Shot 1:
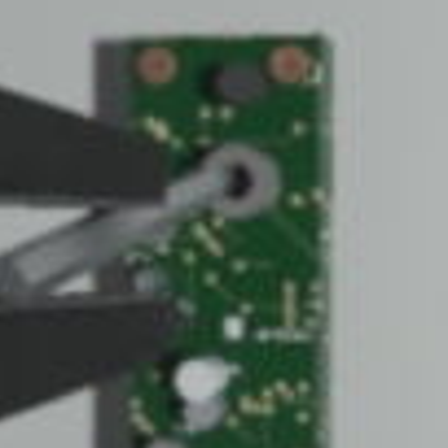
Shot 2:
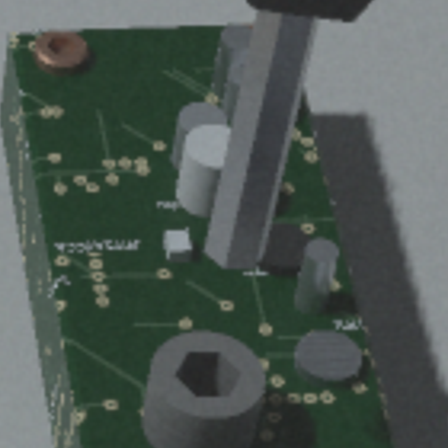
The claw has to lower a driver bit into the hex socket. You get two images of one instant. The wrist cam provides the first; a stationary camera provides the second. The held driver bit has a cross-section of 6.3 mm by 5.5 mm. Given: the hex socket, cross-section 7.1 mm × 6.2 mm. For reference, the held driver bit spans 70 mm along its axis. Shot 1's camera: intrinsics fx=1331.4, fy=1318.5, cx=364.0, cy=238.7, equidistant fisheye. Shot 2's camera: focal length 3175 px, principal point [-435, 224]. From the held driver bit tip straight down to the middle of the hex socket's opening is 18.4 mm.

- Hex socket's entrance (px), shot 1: [234, 181]
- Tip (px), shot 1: [206, 184]
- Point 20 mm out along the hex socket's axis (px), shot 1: [205, 180]
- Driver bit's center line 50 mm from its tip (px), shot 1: [77, 247]
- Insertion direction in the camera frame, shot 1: [0.12, -0.04, 0.99]
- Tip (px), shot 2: [233, 255]
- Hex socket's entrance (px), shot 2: [208, 374]
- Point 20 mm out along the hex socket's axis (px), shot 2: [233, 248]
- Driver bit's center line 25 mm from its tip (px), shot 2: [278, 56]
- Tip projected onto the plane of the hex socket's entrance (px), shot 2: [210, 369]
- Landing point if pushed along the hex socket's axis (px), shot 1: [232, 184]

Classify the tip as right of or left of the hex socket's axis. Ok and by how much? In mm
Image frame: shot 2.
Right, 0.1 mm

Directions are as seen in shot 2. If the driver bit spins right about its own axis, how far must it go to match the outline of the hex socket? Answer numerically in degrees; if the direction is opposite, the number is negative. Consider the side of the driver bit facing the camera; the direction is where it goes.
-0.8

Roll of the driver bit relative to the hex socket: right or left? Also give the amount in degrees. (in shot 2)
Right, 0.8°

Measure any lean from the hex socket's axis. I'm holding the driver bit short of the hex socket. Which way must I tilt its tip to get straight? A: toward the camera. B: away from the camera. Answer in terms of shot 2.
B

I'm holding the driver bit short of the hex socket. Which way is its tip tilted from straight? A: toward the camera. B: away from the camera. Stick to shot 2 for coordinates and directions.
A

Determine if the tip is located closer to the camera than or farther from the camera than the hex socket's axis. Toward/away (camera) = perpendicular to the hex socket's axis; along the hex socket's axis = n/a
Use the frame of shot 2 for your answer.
Farther

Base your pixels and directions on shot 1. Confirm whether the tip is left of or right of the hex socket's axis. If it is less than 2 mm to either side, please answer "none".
none
